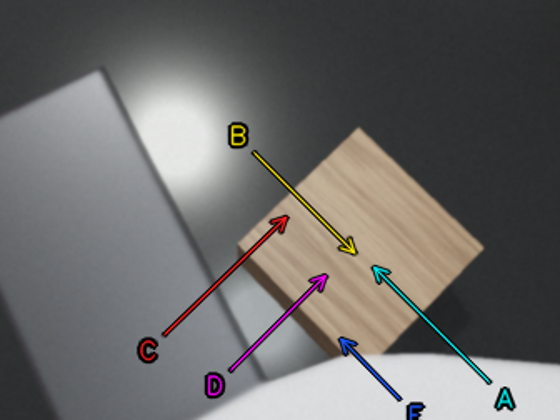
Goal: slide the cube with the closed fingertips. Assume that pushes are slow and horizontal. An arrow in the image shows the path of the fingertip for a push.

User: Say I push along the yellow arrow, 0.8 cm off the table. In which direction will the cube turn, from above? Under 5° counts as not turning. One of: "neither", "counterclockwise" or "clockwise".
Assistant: clockwise
